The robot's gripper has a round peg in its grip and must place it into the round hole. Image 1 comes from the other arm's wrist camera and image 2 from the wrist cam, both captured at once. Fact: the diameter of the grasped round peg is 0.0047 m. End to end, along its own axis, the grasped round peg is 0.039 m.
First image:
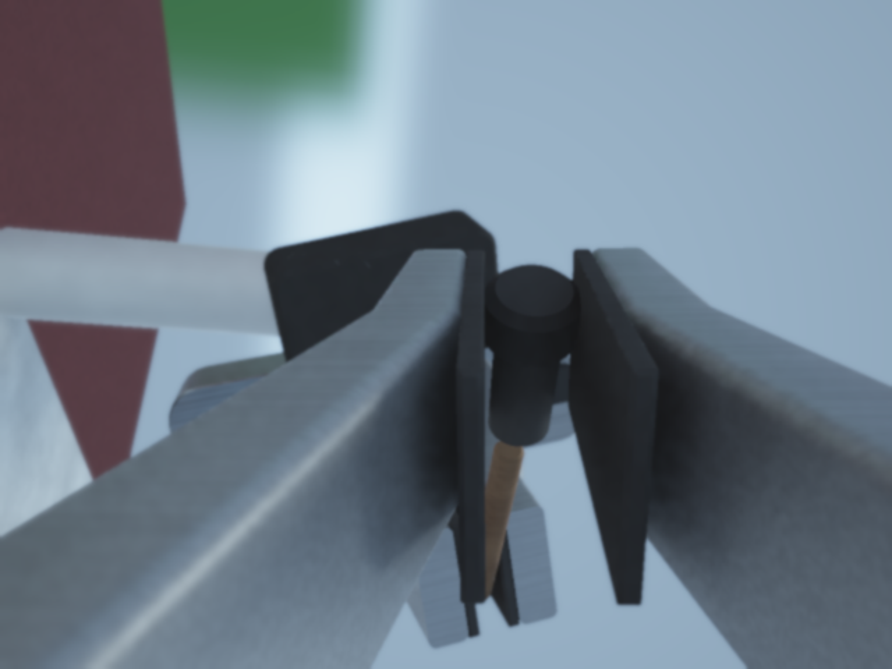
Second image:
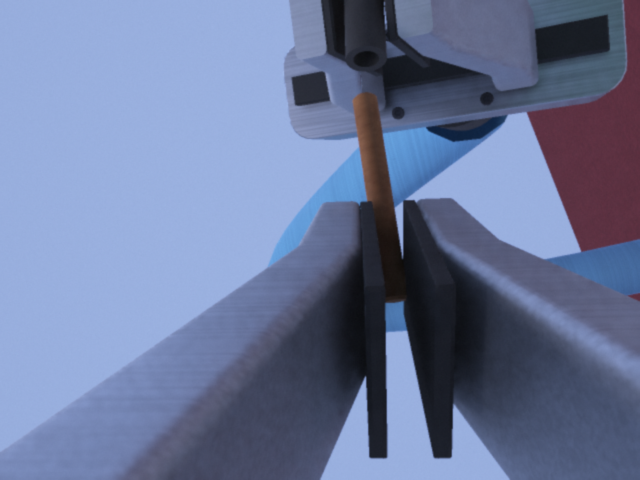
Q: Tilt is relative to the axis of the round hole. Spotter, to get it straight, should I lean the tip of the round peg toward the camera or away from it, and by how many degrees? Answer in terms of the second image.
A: Away from the camera, 3°
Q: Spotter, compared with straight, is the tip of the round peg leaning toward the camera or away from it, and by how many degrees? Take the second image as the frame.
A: Toward the camera, 3°
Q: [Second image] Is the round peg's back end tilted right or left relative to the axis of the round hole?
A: right
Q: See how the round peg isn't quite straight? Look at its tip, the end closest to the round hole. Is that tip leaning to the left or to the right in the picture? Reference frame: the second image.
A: Left
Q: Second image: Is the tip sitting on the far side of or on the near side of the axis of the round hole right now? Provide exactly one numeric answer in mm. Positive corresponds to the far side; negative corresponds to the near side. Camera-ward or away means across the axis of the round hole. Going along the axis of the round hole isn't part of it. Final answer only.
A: -3.8
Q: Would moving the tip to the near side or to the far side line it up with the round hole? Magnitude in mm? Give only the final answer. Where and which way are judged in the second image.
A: far side, 3.8 mm
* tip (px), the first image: (509, 448)
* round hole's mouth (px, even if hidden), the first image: (518, 421)
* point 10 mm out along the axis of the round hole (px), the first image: (513, 465)
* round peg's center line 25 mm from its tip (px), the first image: (488, 546)
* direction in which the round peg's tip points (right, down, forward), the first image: [0.09, -0.76, -0.65]
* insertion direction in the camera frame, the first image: [0.01, -0.70, -0.71]
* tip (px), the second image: (364, 97)
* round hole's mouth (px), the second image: (366, 59)
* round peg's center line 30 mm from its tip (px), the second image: (387, 249)
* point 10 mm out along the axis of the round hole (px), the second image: (367, 102)
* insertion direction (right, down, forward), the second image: [-0.01, -0.95, 0.32]
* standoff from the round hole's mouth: 11.2 mm
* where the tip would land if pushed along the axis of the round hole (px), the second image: (362, 47)
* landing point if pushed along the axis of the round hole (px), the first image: (514, 400)
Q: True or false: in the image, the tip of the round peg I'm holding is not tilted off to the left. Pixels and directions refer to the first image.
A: True
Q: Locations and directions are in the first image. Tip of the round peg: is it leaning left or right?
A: Right.
